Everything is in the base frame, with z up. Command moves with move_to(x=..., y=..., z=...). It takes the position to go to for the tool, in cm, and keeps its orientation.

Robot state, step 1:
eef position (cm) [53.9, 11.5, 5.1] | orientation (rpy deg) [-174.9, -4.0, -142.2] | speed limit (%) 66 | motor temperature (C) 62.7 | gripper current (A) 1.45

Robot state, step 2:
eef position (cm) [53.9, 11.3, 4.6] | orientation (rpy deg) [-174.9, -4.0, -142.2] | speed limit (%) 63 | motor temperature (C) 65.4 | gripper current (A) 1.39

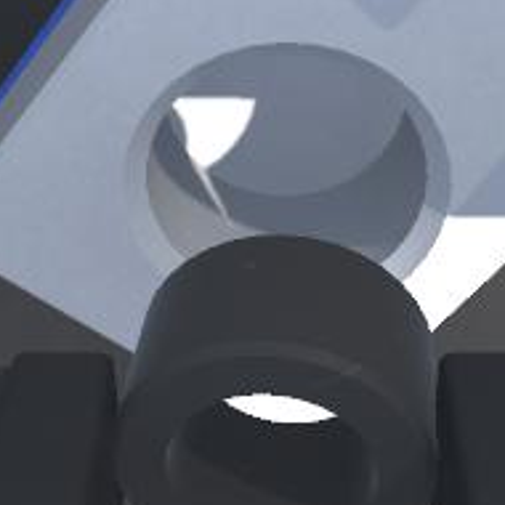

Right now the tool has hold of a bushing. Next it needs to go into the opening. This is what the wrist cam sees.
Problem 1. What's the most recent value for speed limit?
63%
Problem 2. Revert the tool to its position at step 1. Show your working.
Now at [53.9, 11.3, 4.6]
Move by [0.0, 0.2, 0.5]
x: 53.9 + 0.0 = 53.9
y: 11.3 + 0.2 = 11.5
z: 4.6 + 0.5 = 5.1
Answer: move_to(x=53.9, y=11.5, z=5.1)
